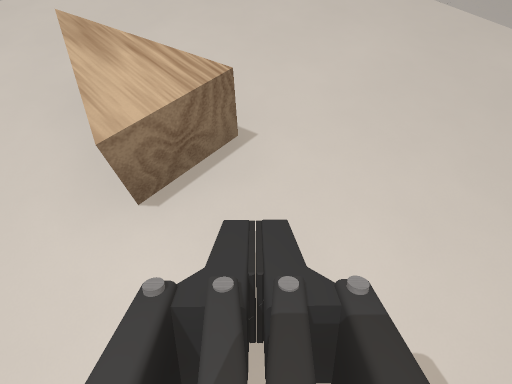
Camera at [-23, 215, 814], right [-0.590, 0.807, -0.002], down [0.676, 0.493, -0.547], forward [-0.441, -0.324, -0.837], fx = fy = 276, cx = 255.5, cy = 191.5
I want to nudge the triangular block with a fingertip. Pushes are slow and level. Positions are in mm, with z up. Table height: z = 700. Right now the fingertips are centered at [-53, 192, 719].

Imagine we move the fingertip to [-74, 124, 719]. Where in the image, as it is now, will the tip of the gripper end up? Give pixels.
[165, 134]

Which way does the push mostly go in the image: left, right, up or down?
up

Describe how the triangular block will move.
It slides along with almost no turn.
